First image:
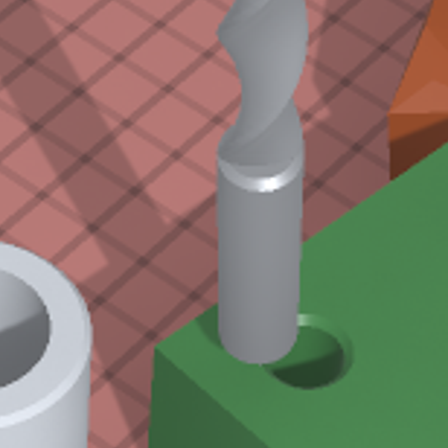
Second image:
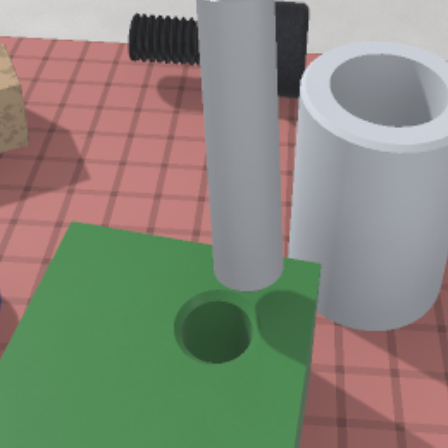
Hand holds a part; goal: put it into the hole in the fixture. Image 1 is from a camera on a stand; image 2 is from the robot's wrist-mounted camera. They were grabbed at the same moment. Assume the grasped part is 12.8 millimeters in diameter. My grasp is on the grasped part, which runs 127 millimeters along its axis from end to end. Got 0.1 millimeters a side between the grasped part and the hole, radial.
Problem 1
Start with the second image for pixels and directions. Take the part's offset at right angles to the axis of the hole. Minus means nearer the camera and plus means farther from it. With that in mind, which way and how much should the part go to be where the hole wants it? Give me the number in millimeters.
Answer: -6.3 mm

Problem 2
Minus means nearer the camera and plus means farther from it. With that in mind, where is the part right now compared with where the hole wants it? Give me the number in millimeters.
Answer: +6.3 mm

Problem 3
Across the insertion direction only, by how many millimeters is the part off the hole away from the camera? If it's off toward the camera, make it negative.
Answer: +6.3 mm

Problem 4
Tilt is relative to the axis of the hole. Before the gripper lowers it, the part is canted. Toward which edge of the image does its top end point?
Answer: Left

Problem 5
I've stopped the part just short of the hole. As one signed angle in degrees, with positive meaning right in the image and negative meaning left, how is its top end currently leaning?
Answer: -4°

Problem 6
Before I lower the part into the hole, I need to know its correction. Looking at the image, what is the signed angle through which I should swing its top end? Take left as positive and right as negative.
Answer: -4°

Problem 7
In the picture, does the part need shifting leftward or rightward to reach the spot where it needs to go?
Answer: It needs shifting leftward.

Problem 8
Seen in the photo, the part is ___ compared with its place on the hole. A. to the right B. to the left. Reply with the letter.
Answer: A

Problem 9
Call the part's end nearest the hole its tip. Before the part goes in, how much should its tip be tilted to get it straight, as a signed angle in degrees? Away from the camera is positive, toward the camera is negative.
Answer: +11°

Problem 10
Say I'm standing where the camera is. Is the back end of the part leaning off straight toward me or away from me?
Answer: Away
